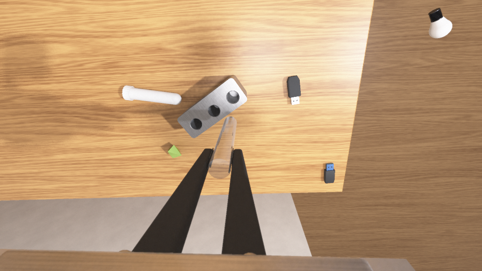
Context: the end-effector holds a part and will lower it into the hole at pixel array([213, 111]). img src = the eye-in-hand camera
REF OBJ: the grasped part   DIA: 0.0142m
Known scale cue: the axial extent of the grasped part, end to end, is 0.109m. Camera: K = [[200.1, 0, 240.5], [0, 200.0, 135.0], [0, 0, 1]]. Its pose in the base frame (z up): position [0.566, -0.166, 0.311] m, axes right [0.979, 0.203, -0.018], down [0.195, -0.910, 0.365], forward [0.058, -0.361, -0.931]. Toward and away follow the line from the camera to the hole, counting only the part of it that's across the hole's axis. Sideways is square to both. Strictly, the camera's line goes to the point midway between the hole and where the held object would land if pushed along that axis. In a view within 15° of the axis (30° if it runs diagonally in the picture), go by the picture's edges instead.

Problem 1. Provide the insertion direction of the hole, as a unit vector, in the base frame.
[0.00, 0.00, -1.00]

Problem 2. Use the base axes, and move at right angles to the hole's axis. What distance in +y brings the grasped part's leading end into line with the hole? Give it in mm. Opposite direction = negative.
-3

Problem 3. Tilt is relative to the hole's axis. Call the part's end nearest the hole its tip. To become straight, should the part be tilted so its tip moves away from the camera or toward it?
It should be tilted so its tip moves toward the camera.

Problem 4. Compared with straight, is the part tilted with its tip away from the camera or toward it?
It's tilted with its tip away from the camera.

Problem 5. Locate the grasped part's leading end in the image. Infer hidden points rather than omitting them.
(230, 122)

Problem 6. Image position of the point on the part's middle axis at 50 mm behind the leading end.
(226, 137)

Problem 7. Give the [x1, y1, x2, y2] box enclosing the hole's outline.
[208, 105, 219, 116]

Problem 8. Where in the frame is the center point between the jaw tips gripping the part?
(223, 152)

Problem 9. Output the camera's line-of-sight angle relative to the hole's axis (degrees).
17°

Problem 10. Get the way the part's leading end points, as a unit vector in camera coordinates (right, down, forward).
[0.02, -0.33, 0.94]

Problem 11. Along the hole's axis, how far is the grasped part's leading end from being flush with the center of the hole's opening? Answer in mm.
Hard to tell at this size: roughly 38 to 66 mm. A closer look would help.

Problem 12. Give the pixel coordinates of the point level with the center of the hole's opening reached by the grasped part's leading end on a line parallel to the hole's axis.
(232, 112)

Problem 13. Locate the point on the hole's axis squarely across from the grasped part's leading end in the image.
(208, 120)
